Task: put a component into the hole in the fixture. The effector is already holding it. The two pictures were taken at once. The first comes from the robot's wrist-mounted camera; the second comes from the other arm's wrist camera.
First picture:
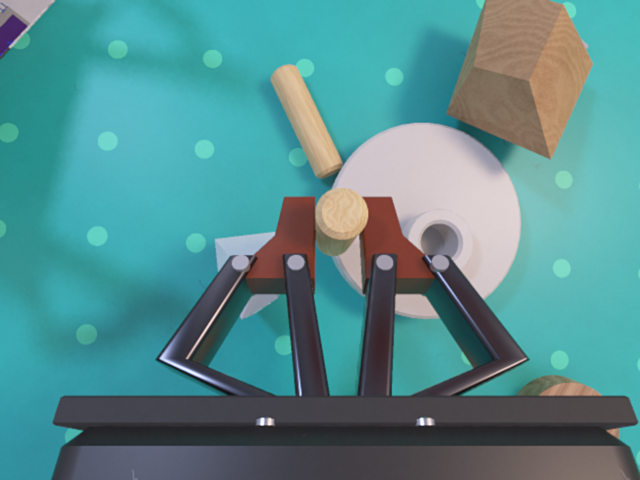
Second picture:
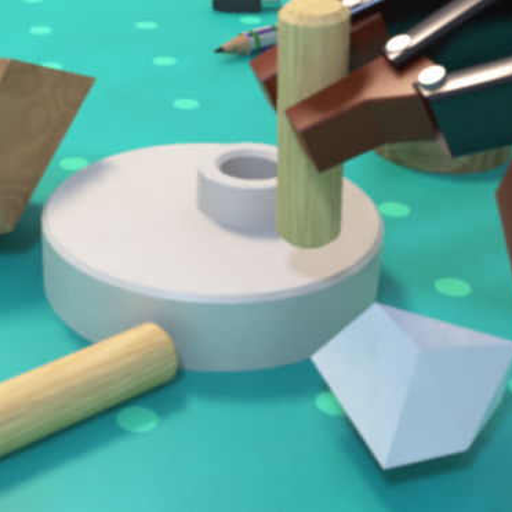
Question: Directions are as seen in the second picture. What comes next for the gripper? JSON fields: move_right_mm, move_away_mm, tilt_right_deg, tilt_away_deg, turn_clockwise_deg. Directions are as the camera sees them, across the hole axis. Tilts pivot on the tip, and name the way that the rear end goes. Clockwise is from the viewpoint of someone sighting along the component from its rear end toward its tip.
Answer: {"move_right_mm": -14.6, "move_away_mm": 42.5, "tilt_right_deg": 3, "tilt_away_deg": 4, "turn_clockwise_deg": 0}
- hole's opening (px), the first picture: [440, 242]
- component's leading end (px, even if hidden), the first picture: [333, 239]
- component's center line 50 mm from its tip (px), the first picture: [341, 215]
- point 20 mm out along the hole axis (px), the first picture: [461, 240]
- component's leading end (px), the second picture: [308, 235]
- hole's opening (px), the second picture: [251, 164]
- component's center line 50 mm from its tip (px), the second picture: [313, 24]
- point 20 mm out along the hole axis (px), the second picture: [256, 91]
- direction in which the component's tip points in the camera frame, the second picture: [0.08, 0.84, 0.53]
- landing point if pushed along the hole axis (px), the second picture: [307, 247]
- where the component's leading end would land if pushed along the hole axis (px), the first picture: [332, 239]
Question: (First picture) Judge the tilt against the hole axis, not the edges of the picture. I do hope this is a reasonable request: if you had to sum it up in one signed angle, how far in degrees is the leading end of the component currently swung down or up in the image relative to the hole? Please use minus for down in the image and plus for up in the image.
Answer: -4°
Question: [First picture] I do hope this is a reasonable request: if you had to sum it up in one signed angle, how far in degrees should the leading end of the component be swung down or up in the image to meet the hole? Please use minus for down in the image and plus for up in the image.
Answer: +4°
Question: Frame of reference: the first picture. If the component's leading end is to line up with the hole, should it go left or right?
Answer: right
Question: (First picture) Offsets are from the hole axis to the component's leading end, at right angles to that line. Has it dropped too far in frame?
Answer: No
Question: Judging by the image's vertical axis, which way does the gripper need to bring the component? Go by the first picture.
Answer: Down
